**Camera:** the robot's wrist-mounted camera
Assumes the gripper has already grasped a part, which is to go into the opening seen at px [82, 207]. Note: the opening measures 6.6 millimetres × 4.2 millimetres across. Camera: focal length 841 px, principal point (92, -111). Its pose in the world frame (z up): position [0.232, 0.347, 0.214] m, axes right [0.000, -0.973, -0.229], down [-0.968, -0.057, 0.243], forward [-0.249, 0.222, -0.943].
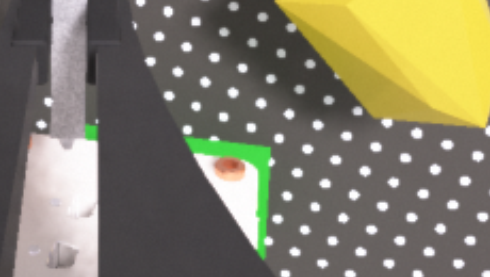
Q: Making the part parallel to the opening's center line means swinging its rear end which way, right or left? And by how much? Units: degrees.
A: 1 degree left
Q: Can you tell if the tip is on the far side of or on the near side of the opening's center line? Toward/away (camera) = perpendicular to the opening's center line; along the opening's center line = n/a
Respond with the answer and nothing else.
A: far side
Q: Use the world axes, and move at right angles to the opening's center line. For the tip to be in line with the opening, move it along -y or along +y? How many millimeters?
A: 4.1 mm -y
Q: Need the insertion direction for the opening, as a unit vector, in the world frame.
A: [-1.00, 0.00, 0.00]
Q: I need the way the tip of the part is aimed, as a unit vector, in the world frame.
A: [-1.00, 0.00, 0.09]
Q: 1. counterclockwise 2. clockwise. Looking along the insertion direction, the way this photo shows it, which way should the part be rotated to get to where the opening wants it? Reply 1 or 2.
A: 2
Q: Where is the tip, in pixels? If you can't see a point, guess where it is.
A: (67, 147)
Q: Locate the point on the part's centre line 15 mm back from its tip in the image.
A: (69, 72)
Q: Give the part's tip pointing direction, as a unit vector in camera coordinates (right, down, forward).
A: [-0.02, 0.99, 0.16]
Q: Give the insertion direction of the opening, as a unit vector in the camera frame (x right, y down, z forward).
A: [0.00, 0.97, 0.25]
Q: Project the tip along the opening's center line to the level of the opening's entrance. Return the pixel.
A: (68, 189)
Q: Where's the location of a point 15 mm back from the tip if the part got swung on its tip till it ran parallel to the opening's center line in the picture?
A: (67, 75)
